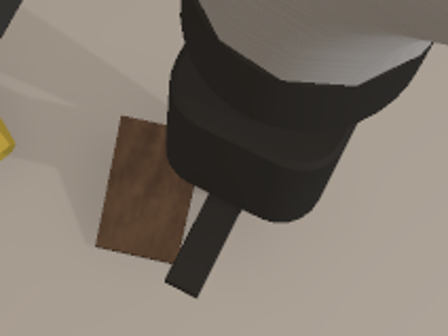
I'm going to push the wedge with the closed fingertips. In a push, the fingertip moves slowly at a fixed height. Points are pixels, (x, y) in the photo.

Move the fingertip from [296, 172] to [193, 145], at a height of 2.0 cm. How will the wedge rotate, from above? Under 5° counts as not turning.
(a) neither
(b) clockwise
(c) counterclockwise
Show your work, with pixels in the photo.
In the photo, it goes mostly left.
The center of mass is at [152, 178]. Projected to the push's height, it's at [153, 171].
The push's line passes above the center of mass.
Pushing left, above the center of mass, turns it counterclockwise.
Answer: c
